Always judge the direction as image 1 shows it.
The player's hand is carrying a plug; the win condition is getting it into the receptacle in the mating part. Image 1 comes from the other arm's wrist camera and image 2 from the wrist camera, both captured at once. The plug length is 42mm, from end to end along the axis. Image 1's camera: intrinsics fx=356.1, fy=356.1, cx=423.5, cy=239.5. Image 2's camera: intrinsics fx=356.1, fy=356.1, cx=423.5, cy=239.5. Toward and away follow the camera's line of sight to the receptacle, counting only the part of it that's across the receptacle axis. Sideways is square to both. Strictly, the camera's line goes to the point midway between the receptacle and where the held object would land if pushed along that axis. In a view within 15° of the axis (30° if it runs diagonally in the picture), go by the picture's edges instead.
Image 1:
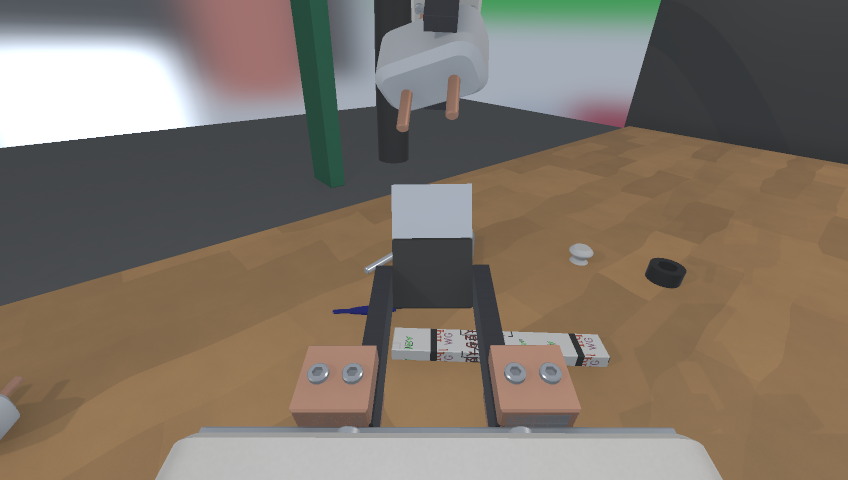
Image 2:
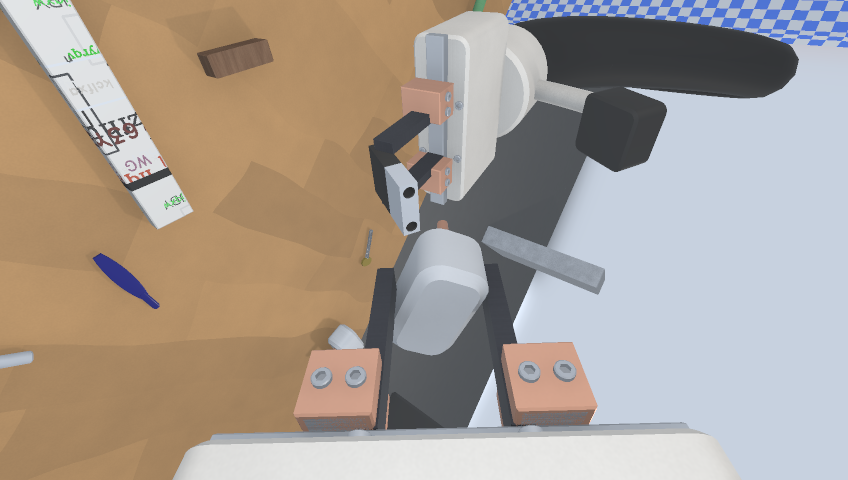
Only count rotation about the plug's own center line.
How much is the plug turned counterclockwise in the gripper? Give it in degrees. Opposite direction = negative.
24.2
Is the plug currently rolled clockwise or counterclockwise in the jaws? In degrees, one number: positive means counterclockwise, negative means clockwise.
24.2
